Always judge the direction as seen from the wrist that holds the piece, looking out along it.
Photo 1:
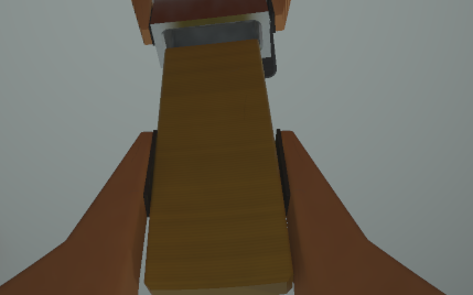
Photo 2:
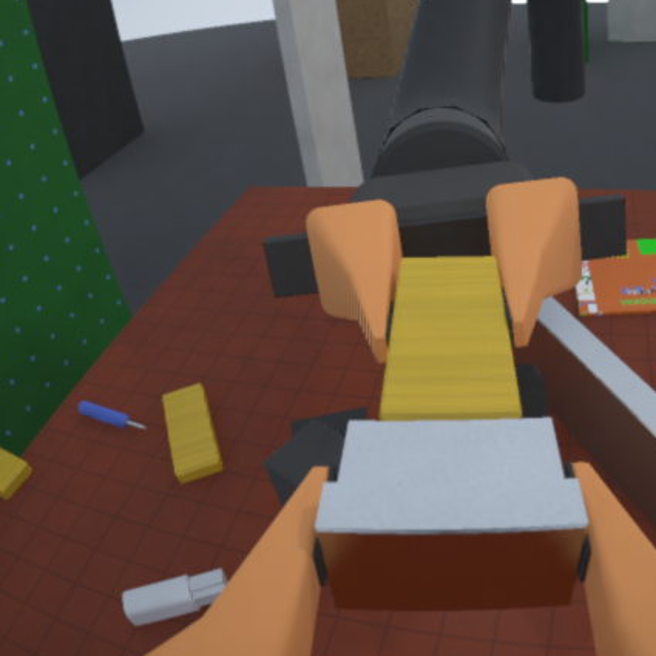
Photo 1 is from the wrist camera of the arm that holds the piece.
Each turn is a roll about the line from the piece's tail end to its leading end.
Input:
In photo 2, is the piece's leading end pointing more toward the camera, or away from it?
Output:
toward
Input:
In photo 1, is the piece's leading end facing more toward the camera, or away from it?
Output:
away
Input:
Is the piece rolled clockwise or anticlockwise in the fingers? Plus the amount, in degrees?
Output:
6° anticlockwise
